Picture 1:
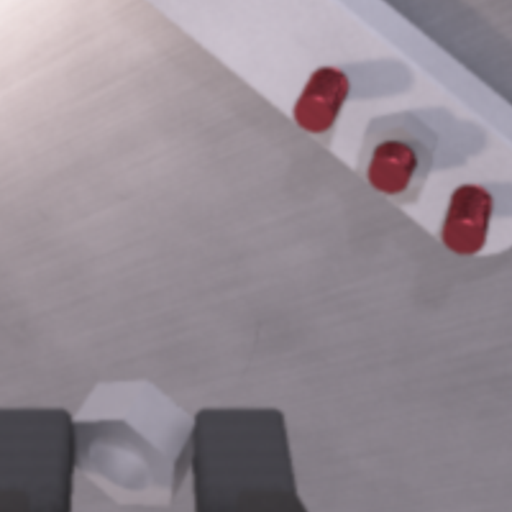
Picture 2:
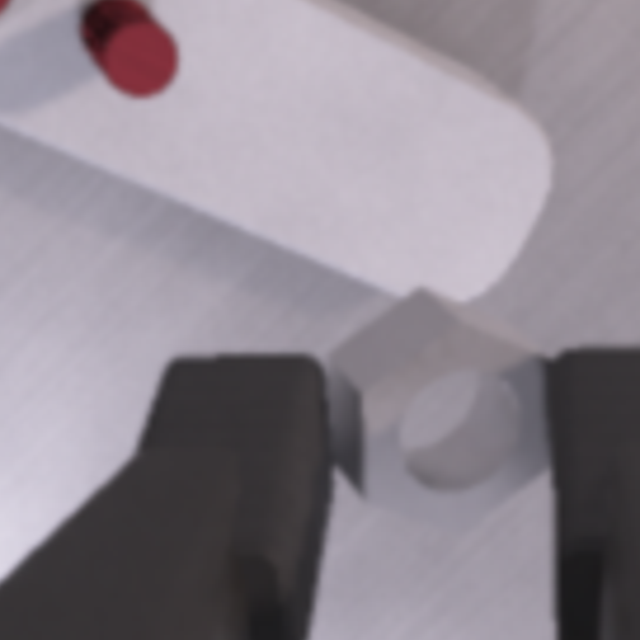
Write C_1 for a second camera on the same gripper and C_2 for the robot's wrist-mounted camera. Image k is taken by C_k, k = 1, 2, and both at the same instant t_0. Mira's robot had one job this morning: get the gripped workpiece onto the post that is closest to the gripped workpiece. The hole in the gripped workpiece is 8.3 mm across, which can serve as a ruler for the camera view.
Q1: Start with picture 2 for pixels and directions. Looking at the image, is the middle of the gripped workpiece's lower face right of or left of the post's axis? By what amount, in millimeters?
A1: Right, 0.4 mm

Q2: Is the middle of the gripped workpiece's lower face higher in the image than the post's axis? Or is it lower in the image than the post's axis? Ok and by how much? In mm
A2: Lower, 0.6 mm

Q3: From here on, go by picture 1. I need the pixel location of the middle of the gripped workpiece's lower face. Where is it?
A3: (145, 421)

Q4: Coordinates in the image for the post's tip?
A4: (313, 115)

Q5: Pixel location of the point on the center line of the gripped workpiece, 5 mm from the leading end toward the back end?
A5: (127, 452)

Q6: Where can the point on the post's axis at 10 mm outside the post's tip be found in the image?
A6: (298, 142)

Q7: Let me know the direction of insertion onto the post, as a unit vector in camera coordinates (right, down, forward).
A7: [0.39, -0.47, 0.79]

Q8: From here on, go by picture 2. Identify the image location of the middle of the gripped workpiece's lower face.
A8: (419, 390)

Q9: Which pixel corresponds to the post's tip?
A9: (142, 61)

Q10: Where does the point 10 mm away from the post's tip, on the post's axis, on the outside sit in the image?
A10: (165, 89)

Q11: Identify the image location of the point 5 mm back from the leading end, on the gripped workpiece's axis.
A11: (449, 420)

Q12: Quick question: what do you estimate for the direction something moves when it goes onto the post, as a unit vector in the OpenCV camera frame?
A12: [-0.37, -0.46, 0.80]

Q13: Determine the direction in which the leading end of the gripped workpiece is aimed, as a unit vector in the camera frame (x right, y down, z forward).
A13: [-0.41, -0.44, 0.80]

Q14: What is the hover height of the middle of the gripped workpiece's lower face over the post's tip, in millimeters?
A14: 79.3 mm

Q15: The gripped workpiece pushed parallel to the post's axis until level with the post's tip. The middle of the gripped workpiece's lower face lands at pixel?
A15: (146, 66)

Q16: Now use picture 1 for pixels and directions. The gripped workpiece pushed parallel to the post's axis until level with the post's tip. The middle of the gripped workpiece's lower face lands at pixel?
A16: (311, 112)

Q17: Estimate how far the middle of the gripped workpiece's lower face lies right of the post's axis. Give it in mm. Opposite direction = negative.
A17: -0.5
